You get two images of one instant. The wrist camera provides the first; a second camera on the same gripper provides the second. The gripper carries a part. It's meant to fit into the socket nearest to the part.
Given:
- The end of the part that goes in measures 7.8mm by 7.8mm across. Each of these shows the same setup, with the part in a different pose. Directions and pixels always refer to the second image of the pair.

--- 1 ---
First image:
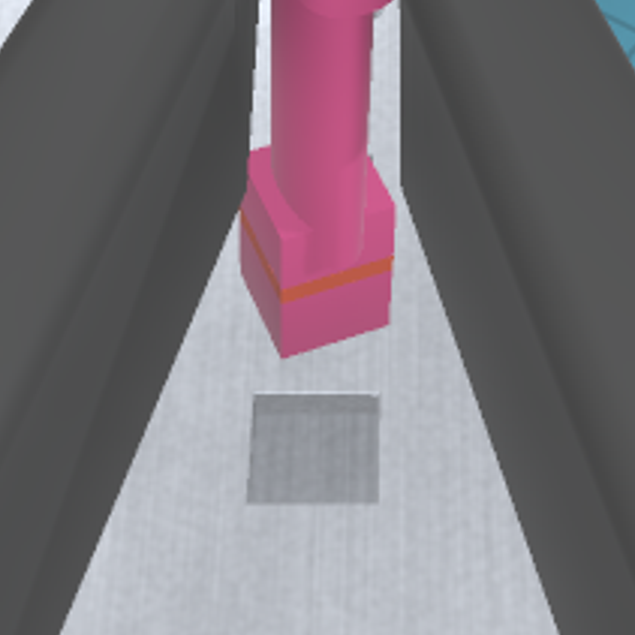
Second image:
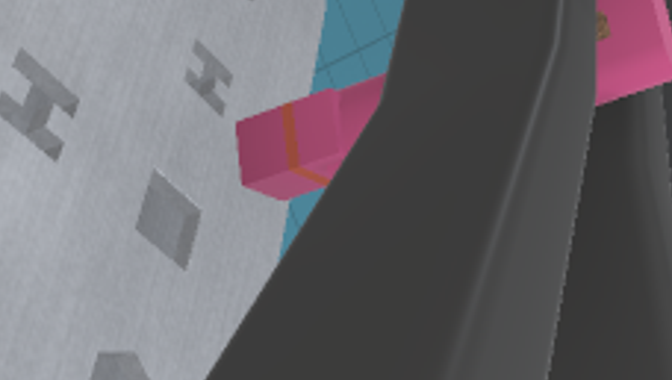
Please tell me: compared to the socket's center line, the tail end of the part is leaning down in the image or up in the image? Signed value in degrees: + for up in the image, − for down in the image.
0.1
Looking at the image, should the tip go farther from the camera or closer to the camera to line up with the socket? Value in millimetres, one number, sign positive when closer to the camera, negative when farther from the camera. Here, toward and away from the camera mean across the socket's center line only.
3
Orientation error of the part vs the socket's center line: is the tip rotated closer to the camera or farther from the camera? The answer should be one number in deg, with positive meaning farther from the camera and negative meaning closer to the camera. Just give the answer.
-2.2
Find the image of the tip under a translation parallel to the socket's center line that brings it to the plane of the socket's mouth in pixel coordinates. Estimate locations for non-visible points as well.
[178, 190]

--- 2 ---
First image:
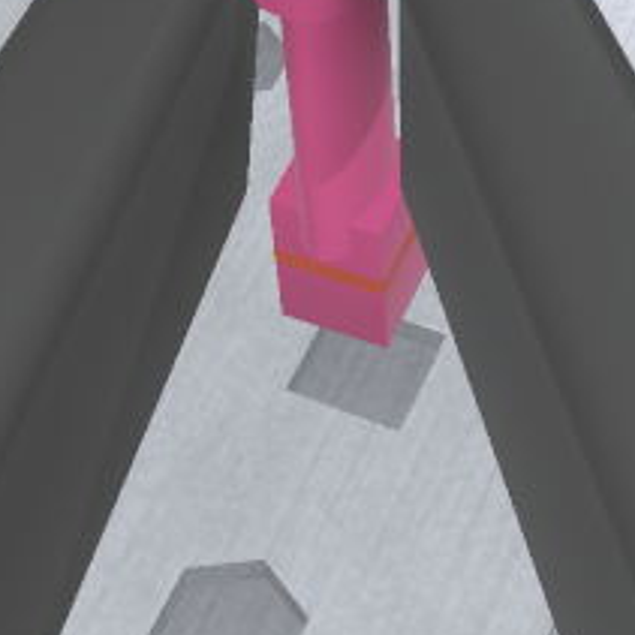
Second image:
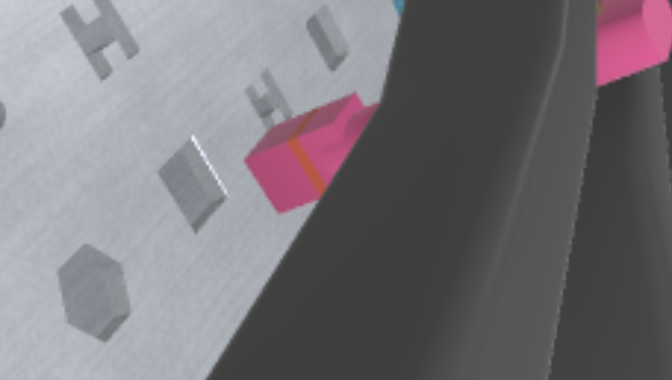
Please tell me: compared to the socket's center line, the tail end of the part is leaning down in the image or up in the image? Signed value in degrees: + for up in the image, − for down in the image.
2.1
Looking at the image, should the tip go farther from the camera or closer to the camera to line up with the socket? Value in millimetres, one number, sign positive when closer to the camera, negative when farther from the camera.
-2
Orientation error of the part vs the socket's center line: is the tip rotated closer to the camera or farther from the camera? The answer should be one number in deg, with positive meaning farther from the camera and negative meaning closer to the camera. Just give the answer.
0.2
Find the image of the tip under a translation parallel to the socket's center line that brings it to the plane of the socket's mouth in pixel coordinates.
[187, 200]

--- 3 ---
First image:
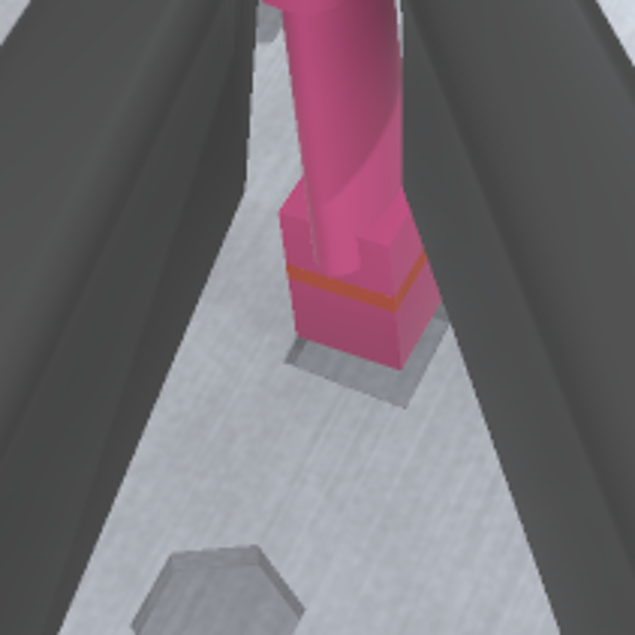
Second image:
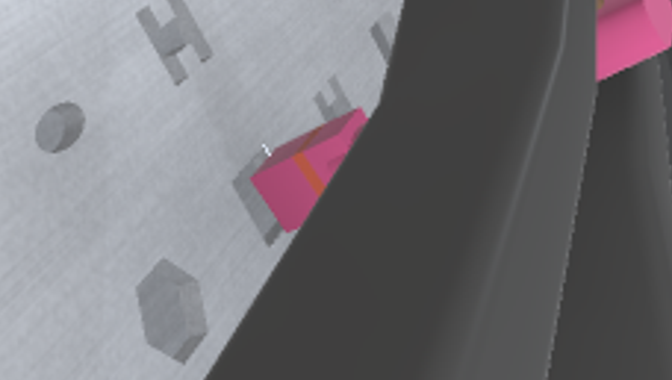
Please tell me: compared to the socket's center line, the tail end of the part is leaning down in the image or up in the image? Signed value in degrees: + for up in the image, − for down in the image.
6.9
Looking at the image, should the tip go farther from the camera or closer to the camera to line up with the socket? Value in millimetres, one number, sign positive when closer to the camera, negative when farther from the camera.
0
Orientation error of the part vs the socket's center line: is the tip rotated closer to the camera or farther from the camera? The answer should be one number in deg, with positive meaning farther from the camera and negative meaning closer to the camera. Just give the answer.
-0.9
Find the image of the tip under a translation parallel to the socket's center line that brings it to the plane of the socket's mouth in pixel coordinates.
[268, 194]

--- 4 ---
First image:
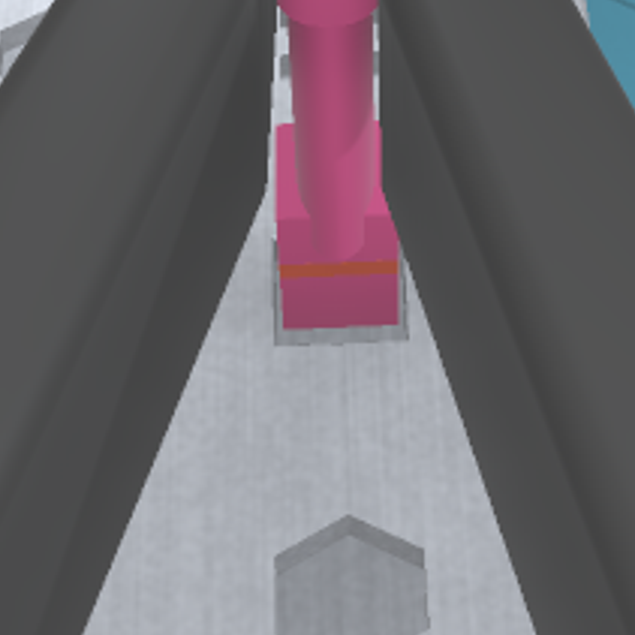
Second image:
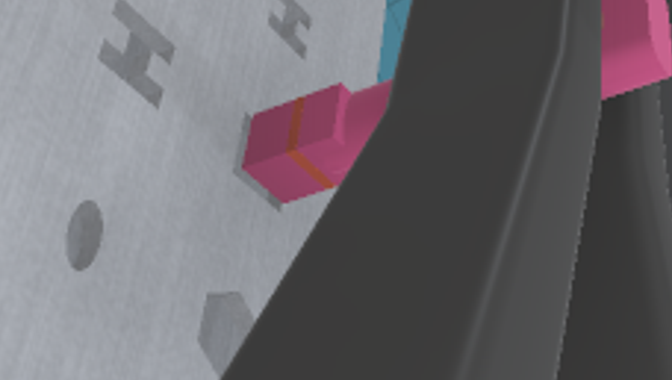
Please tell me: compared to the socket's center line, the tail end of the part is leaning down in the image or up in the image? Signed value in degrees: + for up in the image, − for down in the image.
0.0
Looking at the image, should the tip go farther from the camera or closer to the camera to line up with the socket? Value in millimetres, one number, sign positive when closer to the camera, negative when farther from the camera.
0
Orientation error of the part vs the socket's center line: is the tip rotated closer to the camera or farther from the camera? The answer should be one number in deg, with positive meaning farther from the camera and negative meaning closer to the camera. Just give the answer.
0.0
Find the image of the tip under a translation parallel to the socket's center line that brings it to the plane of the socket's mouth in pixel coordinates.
[264, 160]

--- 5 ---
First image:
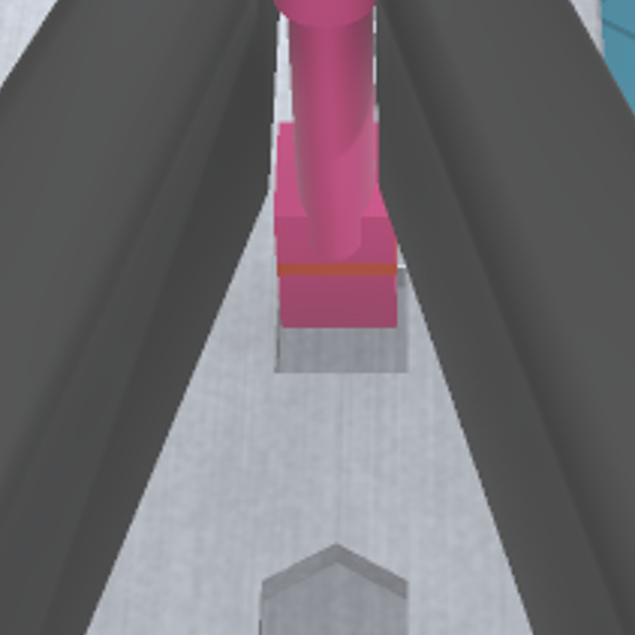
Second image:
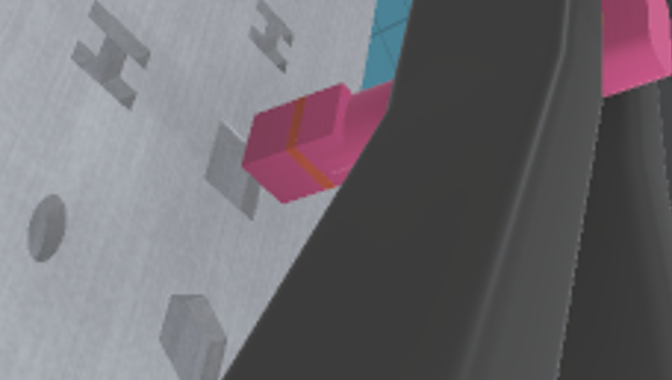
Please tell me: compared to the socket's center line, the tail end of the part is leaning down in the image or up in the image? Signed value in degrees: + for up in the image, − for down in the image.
0.0
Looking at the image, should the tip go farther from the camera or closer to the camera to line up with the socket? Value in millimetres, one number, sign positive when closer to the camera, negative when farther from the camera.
0
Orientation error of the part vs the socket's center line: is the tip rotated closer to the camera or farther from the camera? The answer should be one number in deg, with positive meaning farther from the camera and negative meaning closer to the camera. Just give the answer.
0.0
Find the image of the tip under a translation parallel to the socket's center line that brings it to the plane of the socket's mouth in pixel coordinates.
[237, 170]
